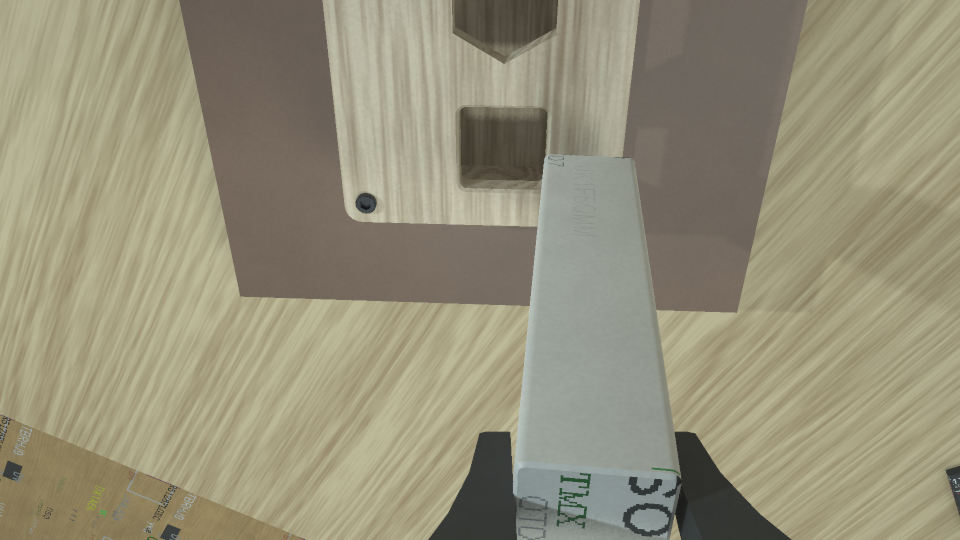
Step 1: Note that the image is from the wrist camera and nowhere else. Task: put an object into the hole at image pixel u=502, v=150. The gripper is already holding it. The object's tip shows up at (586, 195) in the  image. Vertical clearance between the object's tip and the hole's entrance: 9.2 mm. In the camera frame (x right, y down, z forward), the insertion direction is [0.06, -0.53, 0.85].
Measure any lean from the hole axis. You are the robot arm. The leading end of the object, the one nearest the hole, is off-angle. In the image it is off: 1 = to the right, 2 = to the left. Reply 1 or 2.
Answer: 1
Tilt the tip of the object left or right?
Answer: Left
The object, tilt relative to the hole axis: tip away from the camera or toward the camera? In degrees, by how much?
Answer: 0°
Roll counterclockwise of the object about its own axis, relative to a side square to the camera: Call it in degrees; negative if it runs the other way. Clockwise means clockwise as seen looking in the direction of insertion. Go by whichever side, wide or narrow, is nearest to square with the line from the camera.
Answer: -5
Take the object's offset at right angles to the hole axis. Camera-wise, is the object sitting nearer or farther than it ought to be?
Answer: farther
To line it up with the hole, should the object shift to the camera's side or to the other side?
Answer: the camera's side
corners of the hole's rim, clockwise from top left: (458, 107), (548, 109), (544, 191), (459, 189)
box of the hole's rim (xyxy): [458, 107, 548, 191]
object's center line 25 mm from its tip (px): (587, 253)
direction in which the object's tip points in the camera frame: [0.12, -0.54, 0.84]
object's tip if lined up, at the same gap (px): (501, 167)
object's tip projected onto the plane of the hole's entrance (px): (583, 177)
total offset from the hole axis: 20 mm
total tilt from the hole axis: 3°
